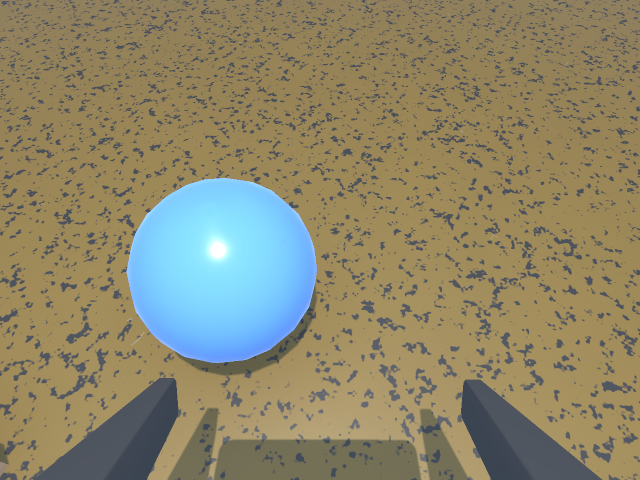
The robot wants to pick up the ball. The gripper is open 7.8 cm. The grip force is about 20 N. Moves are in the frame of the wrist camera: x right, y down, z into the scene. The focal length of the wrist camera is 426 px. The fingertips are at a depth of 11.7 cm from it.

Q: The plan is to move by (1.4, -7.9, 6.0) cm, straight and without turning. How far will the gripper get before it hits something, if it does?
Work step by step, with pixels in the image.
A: Path of the gripper's tip: (319, 396) to (354, 152)
Height above the table: 6.3 cm to 6.3 cm
After 3.6 cm, a finger hits the ball at (205, 298).
Answer: About 3.6 cm

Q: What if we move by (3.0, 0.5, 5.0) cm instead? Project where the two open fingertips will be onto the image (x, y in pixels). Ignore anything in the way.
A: (297, 361) and (496, 362)

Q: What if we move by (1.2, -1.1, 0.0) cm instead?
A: (222, 355) and (506, 357)

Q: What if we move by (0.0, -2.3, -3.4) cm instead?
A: (118, 340) and (521, 342)

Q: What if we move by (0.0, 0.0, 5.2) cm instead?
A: (221, 347) and (418, 348)

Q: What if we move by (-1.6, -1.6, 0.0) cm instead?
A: (120, 337) and (405, 339)

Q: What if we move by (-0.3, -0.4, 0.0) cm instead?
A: (165, 382) and (449, 383)

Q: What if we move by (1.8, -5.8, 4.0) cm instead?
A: (262, 197) and (474, 198)
